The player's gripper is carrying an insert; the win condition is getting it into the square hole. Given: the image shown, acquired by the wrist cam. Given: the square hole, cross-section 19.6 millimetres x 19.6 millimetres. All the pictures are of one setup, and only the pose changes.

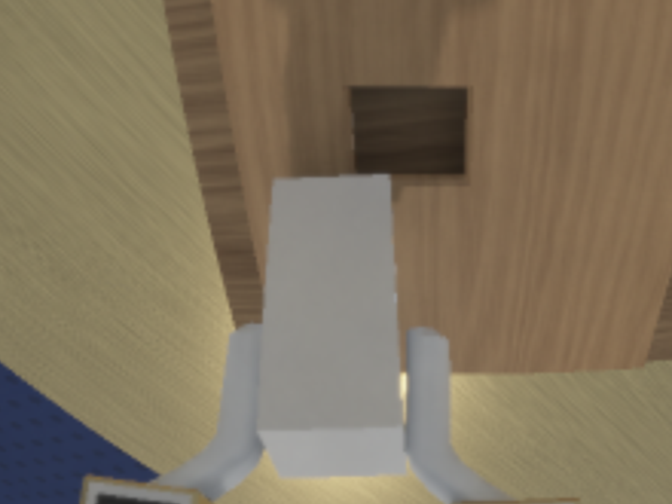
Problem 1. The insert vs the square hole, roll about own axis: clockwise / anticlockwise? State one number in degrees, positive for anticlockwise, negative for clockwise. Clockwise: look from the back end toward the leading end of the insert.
0
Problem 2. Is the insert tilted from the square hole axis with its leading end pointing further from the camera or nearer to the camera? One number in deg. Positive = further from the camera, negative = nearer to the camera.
-10

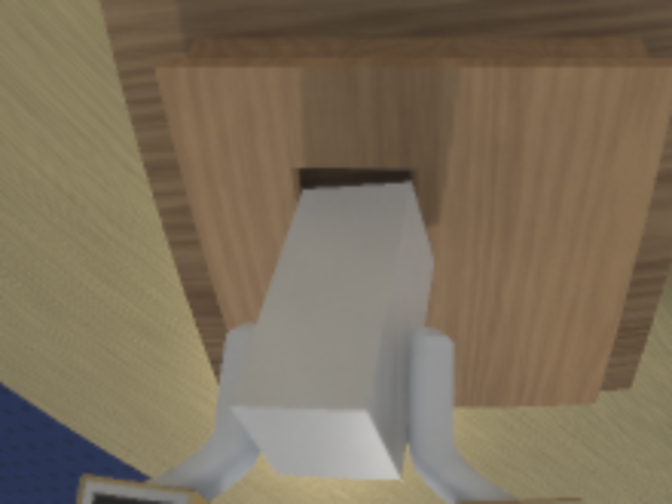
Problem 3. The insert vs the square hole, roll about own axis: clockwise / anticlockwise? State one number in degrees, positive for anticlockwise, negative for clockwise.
+11
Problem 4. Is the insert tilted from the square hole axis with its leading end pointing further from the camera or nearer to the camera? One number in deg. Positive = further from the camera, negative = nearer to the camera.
0

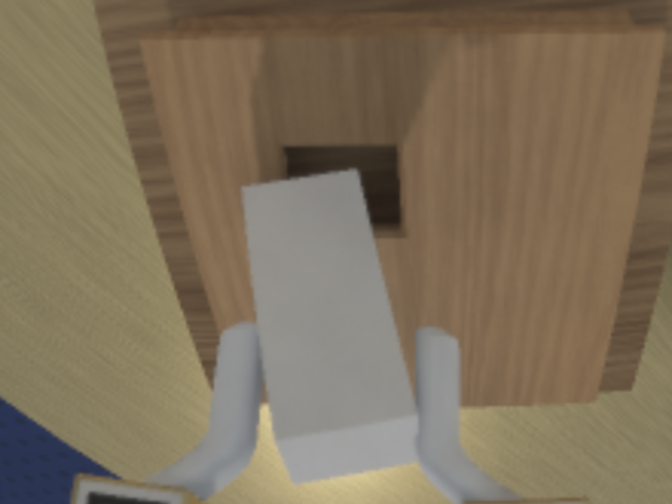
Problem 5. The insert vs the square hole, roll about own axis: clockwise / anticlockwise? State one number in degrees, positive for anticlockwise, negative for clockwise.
-1
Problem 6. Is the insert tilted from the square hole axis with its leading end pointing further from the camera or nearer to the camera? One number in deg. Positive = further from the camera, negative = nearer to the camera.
-8

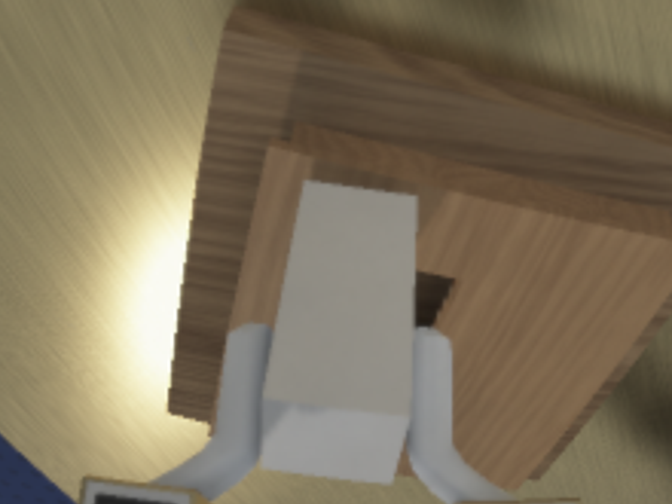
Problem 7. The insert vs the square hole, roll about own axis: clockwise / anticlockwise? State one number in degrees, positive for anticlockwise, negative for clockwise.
+8
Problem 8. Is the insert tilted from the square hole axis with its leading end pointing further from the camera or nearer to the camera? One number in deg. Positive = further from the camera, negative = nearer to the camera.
0

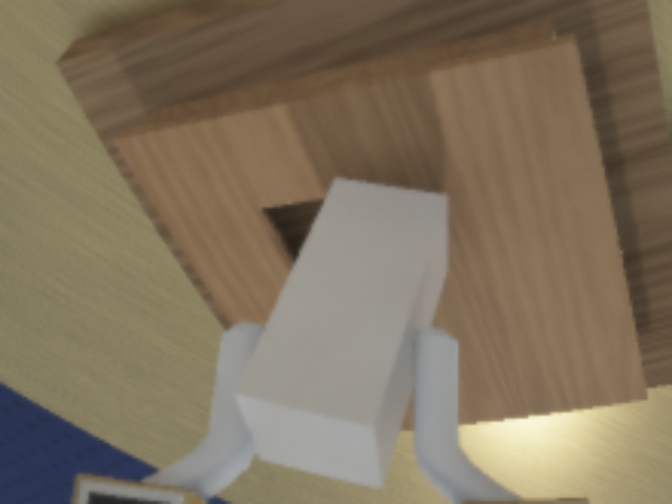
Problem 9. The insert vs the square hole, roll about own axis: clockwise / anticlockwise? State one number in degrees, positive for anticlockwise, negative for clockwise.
-16
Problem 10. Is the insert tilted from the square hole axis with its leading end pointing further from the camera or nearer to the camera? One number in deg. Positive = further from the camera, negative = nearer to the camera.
-4

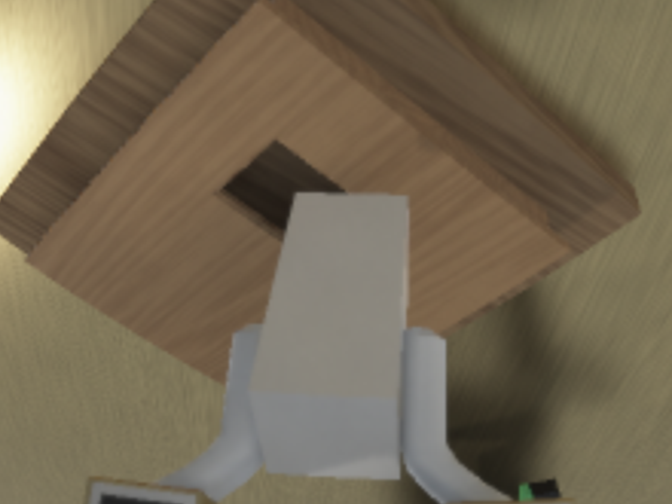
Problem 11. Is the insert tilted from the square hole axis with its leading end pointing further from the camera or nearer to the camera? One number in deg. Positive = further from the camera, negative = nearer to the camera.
+5

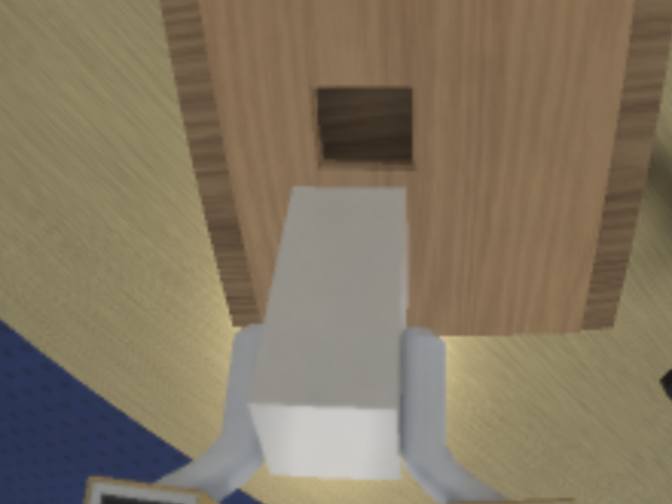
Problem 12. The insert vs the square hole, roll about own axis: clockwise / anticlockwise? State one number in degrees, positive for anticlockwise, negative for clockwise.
0
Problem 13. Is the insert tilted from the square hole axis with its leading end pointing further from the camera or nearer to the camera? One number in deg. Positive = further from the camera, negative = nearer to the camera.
0

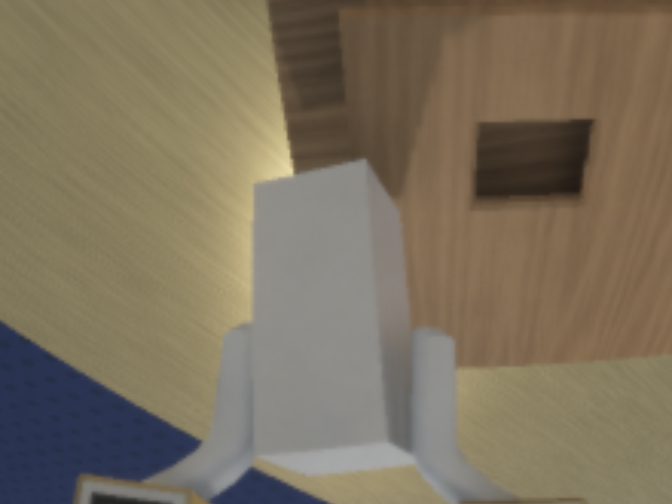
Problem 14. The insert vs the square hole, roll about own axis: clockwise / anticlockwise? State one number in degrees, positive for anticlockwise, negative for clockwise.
+15
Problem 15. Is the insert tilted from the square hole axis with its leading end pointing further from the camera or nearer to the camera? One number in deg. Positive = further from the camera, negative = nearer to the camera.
-14
